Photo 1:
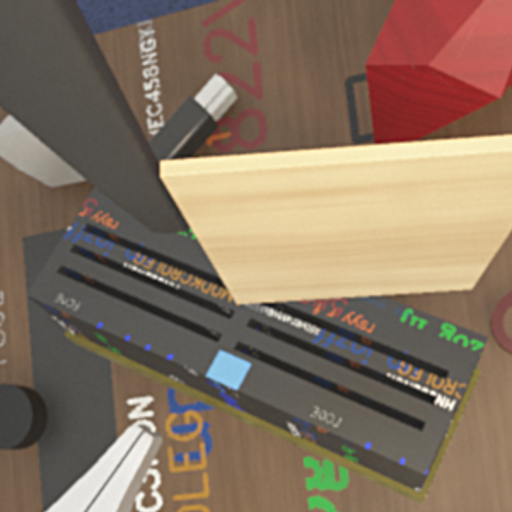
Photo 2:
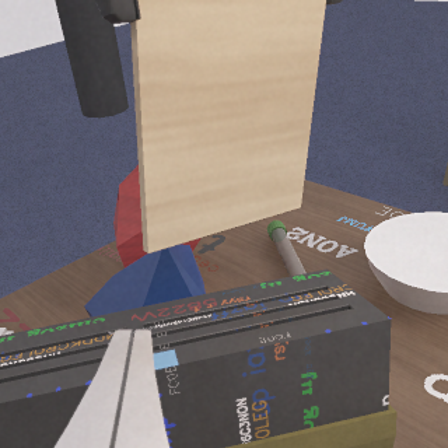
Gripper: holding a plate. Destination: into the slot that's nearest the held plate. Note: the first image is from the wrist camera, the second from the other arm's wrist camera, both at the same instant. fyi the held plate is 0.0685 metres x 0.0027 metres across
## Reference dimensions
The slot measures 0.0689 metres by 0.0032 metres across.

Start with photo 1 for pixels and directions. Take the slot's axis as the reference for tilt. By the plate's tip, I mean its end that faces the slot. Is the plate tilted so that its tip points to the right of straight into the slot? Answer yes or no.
no

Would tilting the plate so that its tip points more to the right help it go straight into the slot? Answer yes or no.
yes

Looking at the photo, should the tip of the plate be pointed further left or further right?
It should be pointed further right.

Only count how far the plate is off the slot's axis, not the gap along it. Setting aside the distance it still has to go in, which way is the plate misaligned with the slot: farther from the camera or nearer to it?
Farther

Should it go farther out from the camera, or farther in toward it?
Farther in toward the camera, 1.4 mm.

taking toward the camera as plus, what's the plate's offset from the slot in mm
-1.4 mm

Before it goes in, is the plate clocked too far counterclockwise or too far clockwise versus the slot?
counterclockwise

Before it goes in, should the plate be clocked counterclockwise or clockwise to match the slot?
clockwise

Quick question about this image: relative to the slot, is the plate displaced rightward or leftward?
It's displaced rightward.

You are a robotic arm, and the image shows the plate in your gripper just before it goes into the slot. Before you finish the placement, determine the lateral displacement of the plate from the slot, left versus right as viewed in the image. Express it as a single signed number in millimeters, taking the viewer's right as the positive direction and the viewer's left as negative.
+2.3 mm

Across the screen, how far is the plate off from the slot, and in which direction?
2.3 mm to the right

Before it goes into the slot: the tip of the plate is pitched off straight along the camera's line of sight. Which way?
Away from the lens

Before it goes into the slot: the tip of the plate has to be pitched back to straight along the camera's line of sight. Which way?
Toward the lens
